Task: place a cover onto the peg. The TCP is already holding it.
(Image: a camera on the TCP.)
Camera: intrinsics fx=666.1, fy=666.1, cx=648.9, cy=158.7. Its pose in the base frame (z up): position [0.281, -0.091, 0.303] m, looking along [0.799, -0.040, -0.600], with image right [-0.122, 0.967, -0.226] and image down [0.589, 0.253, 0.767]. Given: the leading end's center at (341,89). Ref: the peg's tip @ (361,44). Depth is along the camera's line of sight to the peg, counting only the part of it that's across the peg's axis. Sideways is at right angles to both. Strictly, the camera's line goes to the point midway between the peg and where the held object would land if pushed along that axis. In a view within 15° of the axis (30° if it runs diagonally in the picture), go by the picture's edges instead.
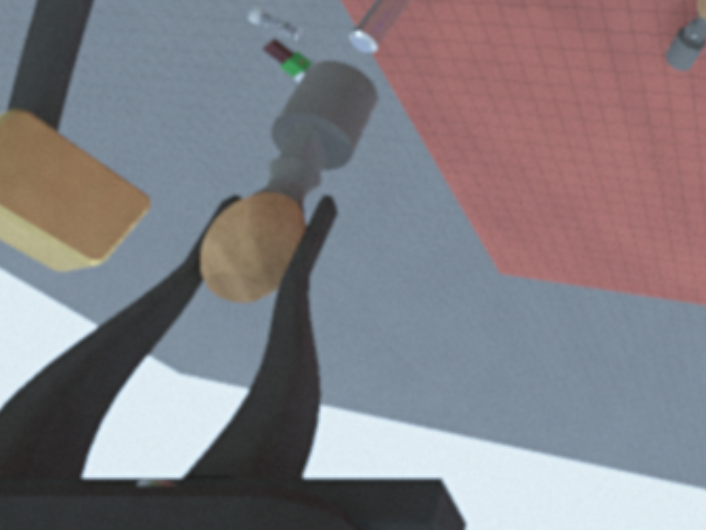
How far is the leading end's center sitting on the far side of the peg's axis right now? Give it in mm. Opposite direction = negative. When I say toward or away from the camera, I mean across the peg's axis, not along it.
1

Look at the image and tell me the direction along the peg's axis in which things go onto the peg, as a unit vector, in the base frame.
[0.00, 0.00, -1.00]

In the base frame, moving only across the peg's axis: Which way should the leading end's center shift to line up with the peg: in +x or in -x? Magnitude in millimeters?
-x, 2 mm

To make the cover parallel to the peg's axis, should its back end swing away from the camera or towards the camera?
away

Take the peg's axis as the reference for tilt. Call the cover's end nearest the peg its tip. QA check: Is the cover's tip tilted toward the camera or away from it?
The tip is tilted 15° away from the camera.

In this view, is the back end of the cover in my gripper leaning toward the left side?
No

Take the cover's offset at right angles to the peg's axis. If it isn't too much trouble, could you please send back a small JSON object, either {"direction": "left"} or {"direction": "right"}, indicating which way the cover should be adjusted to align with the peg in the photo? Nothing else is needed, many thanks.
{"direction": "left"}

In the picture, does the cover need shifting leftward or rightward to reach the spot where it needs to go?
It needs shifting leftward.
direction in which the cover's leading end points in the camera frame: [0.00, -0.69, 0.72]
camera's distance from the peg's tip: 19.4 cm
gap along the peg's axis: 14 mm
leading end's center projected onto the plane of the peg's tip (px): (368,51)
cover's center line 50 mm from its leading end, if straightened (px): (221,257)
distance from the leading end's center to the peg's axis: 3 mm
